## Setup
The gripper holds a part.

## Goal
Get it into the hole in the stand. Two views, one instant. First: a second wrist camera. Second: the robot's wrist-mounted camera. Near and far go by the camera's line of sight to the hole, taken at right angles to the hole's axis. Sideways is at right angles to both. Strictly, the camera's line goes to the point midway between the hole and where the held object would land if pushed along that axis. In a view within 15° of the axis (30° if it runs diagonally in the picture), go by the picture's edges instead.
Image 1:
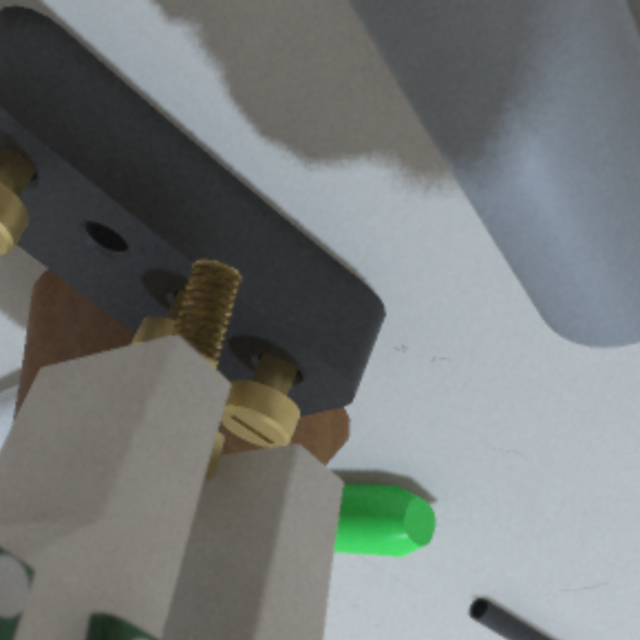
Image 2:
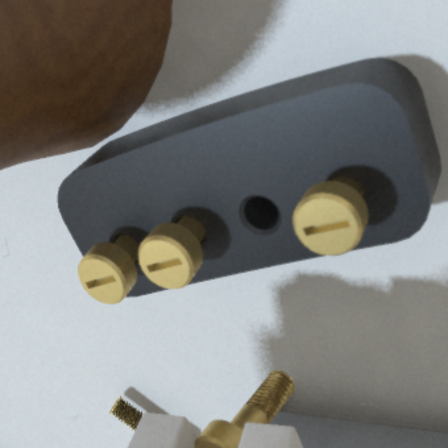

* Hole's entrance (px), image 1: (104, 240)

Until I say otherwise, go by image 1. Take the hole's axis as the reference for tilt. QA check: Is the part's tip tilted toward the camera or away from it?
The tip is tilted 10° toward the camera.

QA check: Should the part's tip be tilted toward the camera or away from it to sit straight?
The tip should be tilted 10° away from the camera.
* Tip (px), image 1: (217, 269)
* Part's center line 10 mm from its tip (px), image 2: (256, 414)
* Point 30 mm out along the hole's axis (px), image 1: (6, 432)

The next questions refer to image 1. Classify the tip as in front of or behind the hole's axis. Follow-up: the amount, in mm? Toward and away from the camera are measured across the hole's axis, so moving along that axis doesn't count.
In front, 27 mm
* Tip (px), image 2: (282, 381)
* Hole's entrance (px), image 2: (259, 215)
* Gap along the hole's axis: 10 mm
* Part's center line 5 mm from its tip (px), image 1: (205, 311)

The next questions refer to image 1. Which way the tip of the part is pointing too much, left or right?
It points too much to the left.

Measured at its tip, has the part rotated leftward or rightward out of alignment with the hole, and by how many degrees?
Leftward, 10°
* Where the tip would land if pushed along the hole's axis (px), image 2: (296, 349)
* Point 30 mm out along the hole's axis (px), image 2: (191, 321)
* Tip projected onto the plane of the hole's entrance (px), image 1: (250, 204)

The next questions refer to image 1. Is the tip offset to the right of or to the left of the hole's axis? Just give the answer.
Right

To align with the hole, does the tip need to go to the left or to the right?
Left
